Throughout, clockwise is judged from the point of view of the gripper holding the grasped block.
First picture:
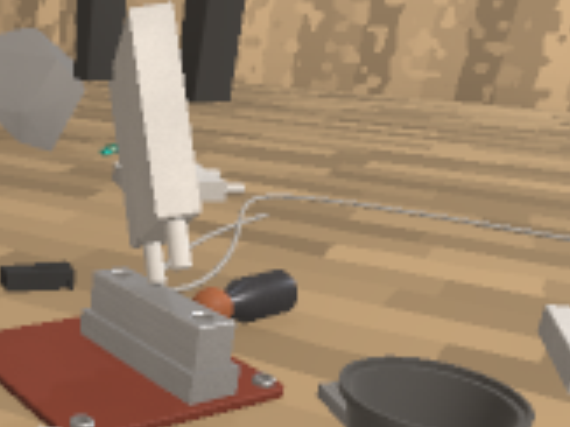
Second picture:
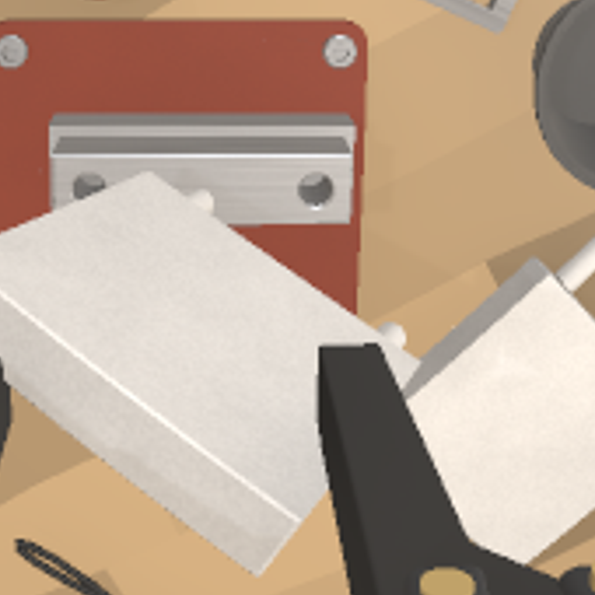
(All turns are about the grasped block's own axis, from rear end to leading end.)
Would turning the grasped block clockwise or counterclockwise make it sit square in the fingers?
counterclockwise
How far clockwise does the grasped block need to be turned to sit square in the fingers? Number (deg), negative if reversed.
-29
